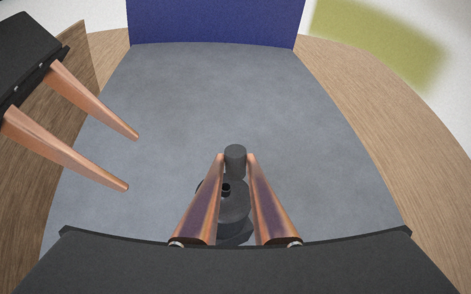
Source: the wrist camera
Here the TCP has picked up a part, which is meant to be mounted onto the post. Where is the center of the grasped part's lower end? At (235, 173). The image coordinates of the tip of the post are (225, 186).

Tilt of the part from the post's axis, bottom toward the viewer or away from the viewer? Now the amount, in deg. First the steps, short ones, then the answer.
Bottom at (235, 173)
20 mm back along its center line: (235, 155)
If it were straight, that would be at (238, 158)
The difference has a component of 2.3 px away from the viewer
At about 1.0 px/mm, that's 2.3 / 1.0 = 2.3 mm
Its tail end leans asin(2.3 / 20) = 7° that way, so its bottom points toward the viewer
=> 7° toward
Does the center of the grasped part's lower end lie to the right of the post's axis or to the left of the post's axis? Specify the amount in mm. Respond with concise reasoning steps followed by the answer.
Bottom at (235, 173), post at (225, 186)
Gap along the axis ≈ 31.3 mm
Pushed straight on, it lands at (231, 192)
Its miss has a component of 7.0 px to the right
Scale that way ≈ 1.05 px/mm
Offset = 7.0 / 1.05 = 6.7 mm
=> 6.7 mm right
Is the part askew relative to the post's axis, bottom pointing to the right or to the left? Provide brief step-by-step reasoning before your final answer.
Bottom at (235, 173)
20 mm back along its center line: (235, 155)
If it were straight, that would be at (238, 158)
The difference has a component of 3.8 px to the left
At about 1.32 px/mm, that's 3.8 / 1.32 = 2.9 mm
Its tail end leans asin(2.9 / 20) = 8° that way, so its bottom points to the right
=> Right
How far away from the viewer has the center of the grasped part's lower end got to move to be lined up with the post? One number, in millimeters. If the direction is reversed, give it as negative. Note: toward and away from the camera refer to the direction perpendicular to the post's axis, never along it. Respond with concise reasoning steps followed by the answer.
Bottom at (235, 173), post at (225, 186)
Gap along the axis ≈ 31.3 mm
Pushed straight on, it lands at (231, 192)
Its miss has a component of 4.6 px toward the viewer
Scale that way ≈ 0.89 px/mm
Offset = 4.6 / 0.89 = 5.2 mm
=> 5.2
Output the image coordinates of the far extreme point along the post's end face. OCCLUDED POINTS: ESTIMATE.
(226, 182)
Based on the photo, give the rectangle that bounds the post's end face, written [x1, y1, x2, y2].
[219, 182, 231, 191]
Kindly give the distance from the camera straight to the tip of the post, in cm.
20.6 cm
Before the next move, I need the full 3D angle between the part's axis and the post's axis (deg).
11
